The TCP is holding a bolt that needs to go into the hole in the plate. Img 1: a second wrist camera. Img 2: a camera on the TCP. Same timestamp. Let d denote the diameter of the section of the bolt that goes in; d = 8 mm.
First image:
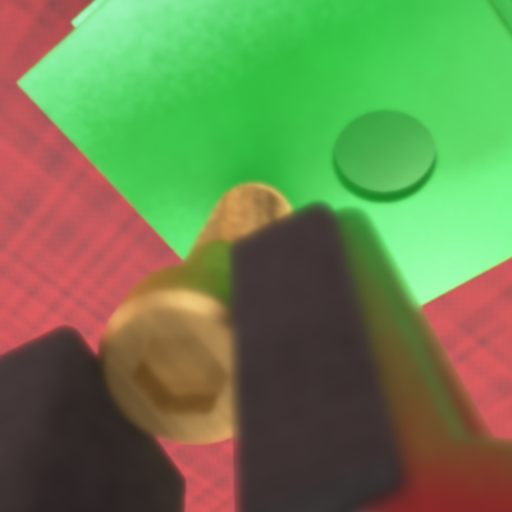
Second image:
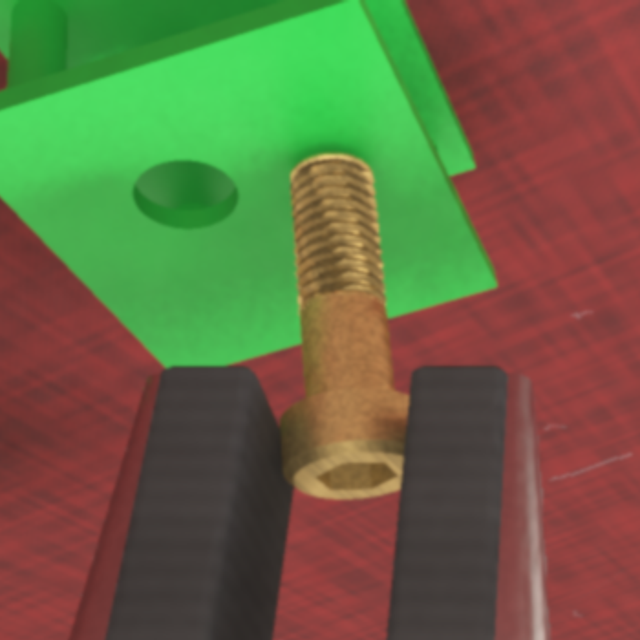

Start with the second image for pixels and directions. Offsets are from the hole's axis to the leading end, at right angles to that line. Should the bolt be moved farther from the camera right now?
Yes
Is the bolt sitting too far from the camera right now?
No
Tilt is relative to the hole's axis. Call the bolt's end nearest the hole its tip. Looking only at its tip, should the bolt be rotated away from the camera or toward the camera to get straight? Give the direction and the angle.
Away from the camera, 9°
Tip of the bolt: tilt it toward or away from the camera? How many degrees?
Away, 9°
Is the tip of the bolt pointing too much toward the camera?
Yes
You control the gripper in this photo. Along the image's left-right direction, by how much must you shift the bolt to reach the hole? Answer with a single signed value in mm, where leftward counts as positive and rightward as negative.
+13.5 mm
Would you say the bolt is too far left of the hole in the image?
No
